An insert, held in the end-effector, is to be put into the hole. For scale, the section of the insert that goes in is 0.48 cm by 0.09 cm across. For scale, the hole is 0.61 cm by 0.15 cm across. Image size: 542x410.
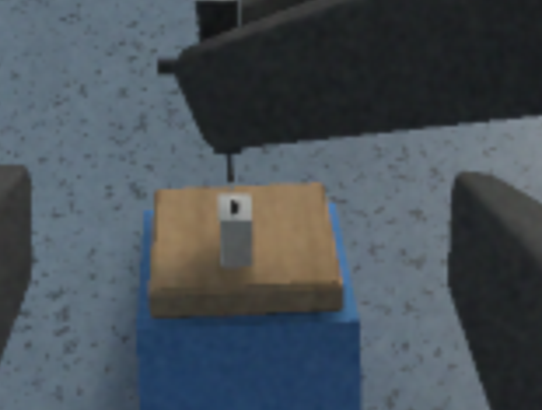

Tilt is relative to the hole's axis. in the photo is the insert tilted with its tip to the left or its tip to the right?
right

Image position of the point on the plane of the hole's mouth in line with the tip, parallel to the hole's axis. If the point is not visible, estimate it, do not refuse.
(232, 204)

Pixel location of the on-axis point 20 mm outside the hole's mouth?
(231, 93)

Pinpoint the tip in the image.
(231, 184)

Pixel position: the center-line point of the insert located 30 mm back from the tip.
(218, 17)

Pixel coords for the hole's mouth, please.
(235, 207)

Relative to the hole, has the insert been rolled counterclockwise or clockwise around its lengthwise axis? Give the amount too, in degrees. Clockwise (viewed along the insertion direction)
Unclear from this view: probably between 9° clockwise and 47° counterclockwise. A closer look or another angle would help.

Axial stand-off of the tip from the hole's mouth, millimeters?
3.7 mm

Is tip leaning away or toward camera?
away

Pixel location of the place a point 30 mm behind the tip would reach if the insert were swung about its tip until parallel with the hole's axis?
(225, 9)

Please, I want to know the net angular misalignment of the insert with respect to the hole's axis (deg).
7°

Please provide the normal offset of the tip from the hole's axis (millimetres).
1.2 mm
